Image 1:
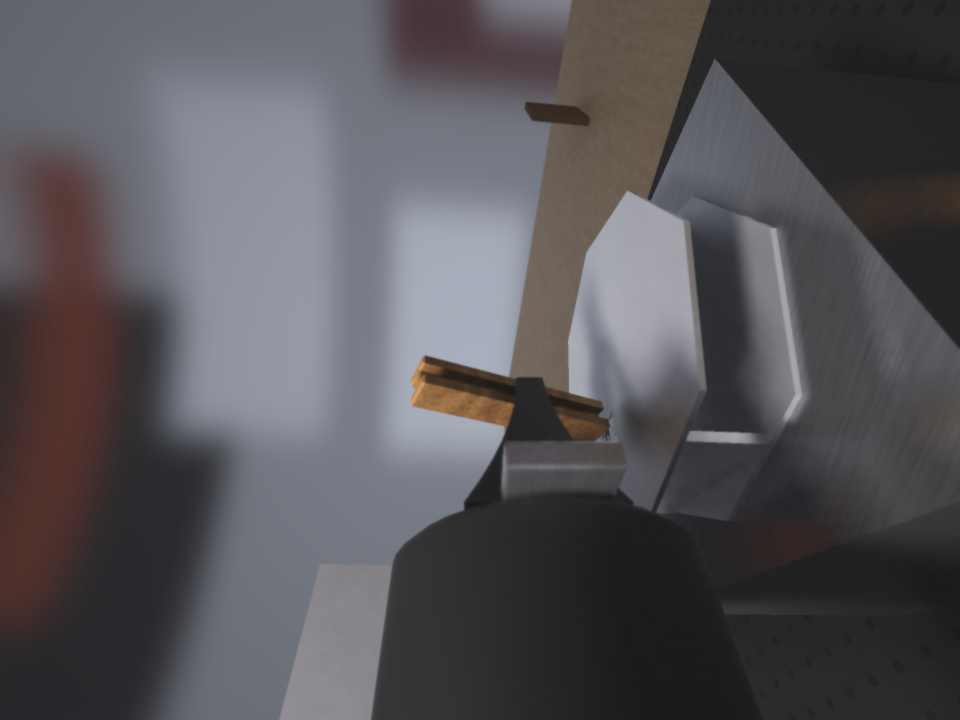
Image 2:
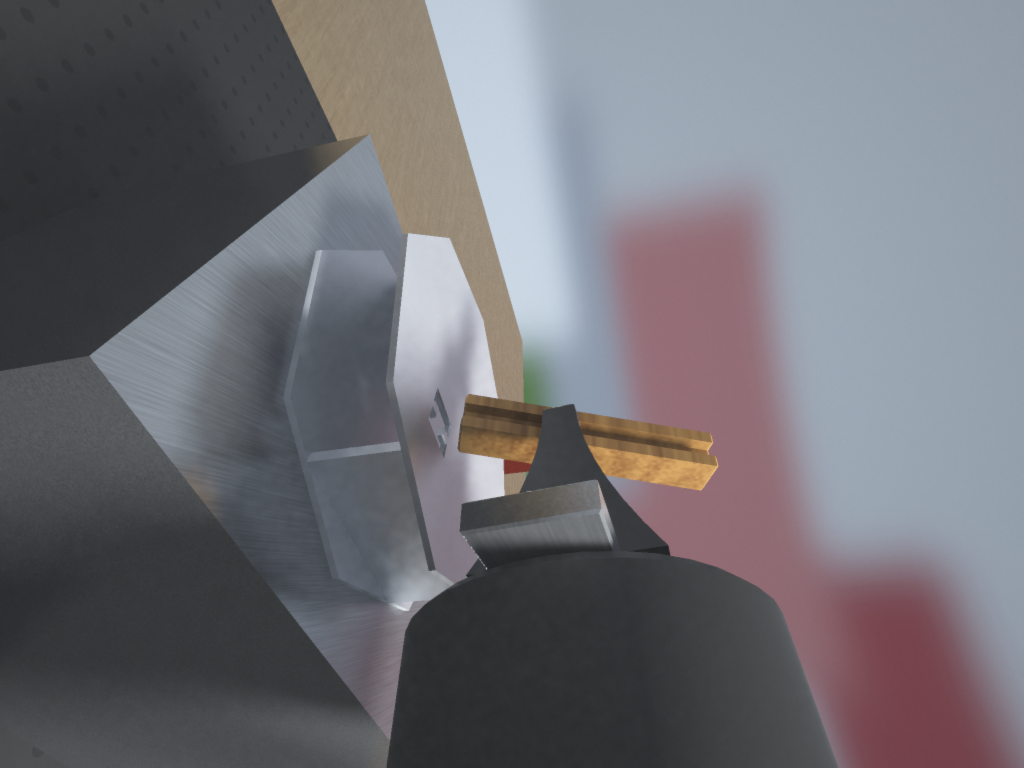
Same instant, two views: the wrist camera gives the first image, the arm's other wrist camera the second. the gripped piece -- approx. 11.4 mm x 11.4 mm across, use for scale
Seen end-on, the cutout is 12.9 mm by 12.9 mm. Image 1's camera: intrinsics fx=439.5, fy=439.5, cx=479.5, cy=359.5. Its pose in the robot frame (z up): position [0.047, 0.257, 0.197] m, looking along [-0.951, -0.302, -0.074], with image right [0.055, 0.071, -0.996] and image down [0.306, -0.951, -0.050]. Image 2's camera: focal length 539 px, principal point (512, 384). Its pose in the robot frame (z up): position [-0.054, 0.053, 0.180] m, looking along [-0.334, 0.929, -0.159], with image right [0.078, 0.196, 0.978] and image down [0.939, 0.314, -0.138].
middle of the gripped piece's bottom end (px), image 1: (597, 423)
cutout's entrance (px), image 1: (608, 435)
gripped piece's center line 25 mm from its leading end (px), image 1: (539, 409)
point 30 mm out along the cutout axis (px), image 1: (527, 432)
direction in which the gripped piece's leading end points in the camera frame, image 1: [0.90, 0.24, 0.36]
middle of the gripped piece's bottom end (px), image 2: (461, 422)
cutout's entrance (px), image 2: (440, 422)
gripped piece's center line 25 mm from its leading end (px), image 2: (551, 437)
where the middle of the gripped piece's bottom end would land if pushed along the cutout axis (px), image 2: (445, 424)
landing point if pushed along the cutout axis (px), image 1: (610, 424)

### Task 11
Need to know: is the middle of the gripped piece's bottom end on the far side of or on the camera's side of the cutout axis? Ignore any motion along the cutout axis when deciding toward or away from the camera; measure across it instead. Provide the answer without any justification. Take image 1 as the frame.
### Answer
camera's side

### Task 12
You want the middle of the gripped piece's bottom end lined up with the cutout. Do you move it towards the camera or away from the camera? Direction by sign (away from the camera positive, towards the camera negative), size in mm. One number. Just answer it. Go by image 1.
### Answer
1

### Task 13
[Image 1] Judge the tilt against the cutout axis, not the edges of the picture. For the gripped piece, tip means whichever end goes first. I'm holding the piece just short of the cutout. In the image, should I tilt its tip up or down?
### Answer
Up

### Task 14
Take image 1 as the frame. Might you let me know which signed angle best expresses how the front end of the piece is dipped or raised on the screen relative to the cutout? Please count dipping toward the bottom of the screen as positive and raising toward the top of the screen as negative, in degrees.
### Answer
+9°

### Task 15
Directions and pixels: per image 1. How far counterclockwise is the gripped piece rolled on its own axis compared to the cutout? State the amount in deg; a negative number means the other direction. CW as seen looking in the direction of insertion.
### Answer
9

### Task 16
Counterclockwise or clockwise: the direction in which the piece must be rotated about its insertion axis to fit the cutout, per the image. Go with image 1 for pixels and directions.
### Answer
clockwise

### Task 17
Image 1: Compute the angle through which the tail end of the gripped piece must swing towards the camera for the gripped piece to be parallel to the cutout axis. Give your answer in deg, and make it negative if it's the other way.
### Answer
-19
